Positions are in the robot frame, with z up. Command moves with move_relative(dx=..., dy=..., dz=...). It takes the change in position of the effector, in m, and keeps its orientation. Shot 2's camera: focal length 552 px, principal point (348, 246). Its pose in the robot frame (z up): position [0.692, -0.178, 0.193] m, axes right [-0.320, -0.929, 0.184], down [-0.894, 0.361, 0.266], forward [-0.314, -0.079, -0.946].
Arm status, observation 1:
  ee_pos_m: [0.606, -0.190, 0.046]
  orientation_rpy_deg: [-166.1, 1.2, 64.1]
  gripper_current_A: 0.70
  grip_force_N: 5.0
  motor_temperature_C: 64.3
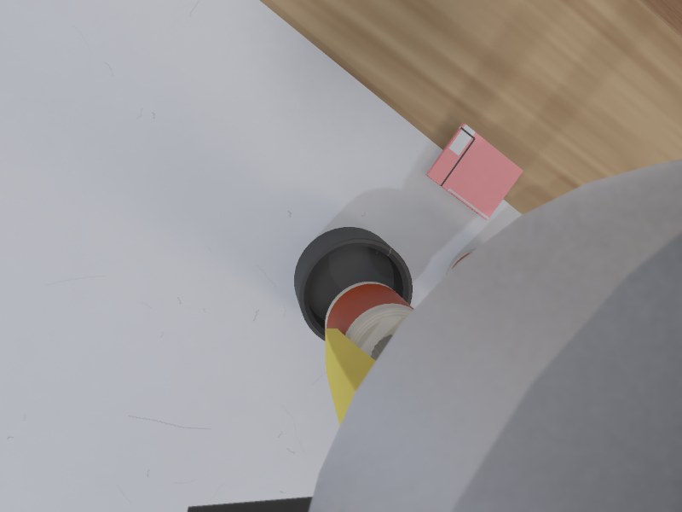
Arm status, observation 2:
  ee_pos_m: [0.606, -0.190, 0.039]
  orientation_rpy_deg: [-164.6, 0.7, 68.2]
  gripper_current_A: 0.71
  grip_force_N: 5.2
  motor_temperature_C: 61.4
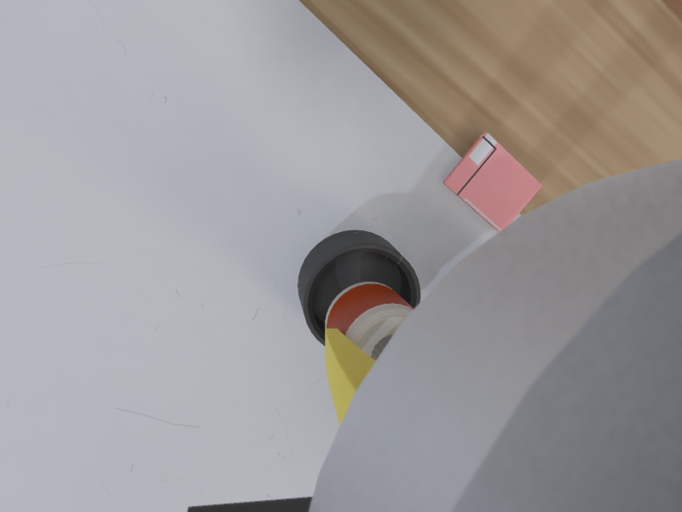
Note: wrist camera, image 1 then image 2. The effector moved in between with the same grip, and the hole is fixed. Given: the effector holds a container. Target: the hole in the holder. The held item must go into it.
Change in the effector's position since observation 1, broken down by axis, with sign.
[0.000, 0.000, -0.007]
